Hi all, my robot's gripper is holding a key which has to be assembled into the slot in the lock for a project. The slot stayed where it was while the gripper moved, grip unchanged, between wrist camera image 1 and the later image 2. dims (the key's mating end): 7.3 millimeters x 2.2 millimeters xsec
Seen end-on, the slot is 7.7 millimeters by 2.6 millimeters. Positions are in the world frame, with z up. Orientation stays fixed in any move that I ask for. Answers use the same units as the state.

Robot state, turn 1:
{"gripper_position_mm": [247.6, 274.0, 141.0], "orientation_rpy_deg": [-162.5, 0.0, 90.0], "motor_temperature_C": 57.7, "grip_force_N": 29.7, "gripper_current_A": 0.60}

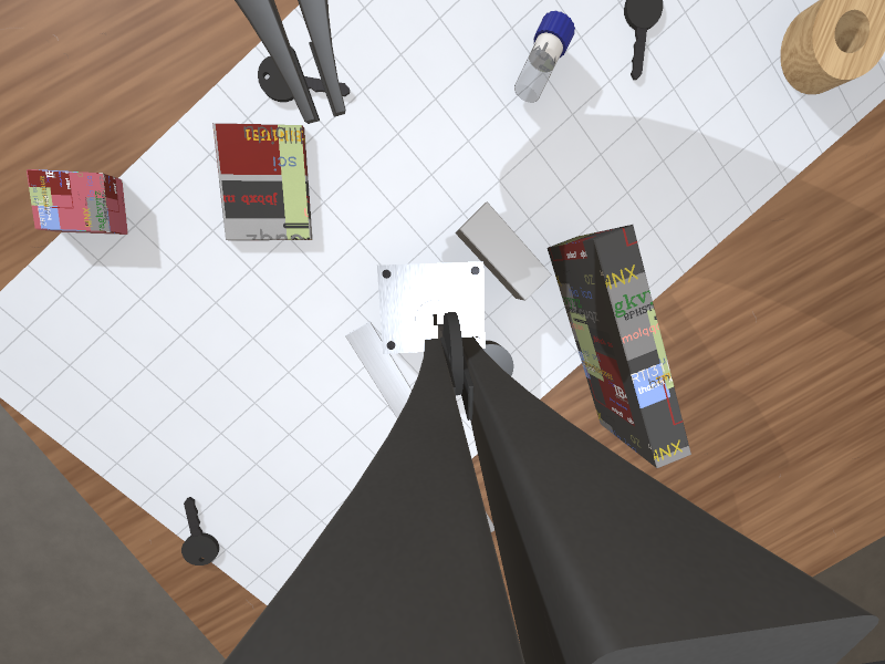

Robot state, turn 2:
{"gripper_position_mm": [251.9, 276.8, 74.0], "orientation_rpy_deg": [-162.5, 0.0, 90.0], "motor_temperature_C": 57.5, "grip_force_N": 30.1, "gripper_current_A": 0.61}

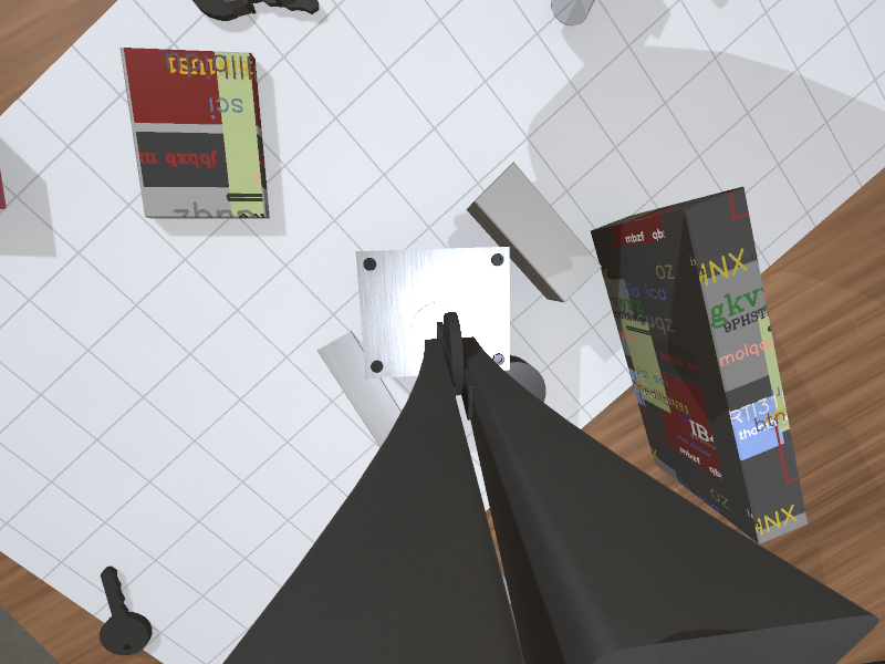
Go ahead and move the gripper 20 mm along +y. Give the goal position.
[251.9, 296.8, 74.0]
